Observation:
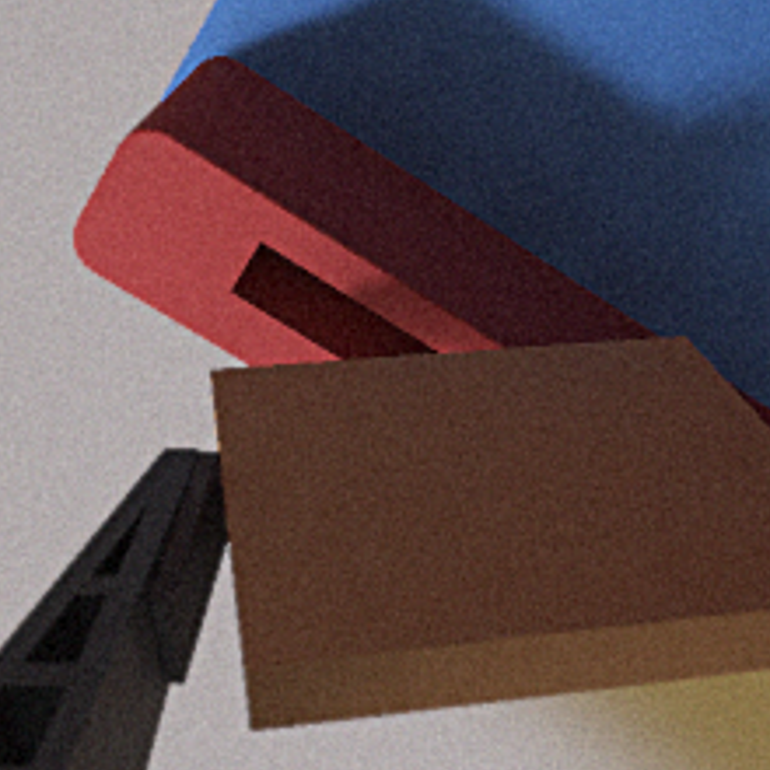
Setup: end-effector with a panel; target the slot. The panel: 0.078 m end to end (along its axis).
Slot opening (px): [450, 392]
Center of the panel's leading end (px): [455, 376]
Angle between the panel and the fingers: 18.1°
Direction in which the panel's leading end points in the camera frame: [-0.25, -0.42, 0.87]
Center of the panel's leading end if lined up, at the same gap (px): [444, 421]
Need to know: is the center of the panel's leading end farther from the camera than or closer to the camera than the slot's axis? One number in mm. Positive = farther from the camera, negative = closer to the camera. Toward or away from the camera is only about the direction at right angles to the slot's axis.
-6.9
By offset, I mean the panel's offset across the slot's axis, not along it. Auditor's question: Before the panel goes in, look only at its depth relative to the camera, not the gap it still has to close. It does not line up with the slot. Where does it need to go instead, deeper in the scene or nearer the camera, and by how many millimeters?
Deeper in the scene, 6.9 mm
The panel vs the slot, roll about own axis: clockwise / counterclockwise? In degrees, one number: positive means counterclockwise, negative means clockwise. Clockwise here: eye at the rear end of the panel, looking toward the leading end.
33.4
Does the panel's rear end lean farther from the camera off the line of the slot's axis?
No
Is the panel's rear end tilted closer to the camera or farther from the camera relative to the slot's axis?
Closer
